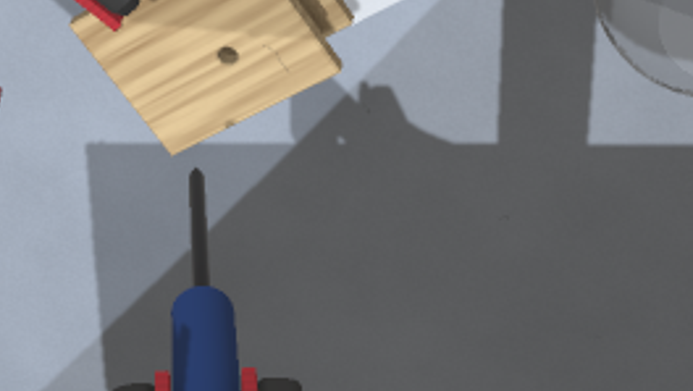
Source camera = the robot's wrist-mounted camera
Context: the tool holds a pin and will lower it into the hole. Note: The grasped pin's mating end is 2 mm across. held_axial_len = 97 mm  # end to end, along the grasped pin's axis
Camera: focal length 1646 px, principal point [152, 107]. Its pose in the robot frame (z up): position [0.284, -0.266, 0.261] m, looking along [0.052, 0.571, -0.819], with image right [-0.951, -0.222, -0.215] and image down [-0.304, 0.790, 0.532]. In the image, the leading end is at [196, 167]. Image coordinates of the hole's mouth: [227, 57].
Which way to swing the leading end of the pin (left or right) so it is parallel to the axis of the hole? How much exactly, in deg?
9 degrees right

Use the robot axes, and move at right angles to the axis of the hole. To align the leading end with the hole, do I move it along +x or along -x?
+x
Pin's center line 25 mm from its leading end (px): [200, 259]

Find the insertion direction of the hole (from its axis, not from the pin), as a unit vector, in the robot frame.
[0.00, 0.00, -1.00]
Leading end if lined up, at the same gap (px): [190, 162]

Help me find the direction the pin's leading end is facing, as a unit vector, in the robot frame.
[0.16, 0.22, -0.96]
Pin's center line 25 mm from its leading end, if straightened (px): [154, 288]

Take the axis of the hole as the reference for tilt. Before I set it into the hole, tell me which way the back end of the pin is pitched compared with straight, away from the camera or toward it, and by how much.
Toward the camera by 13°

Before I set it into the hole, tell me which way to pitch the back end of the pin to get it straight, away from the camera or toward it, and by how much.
Away from the camera by 13°
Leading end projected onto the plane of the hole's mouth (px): [232, 61]
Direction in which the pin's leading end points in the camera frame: [0.01, -0.39, 0.92]
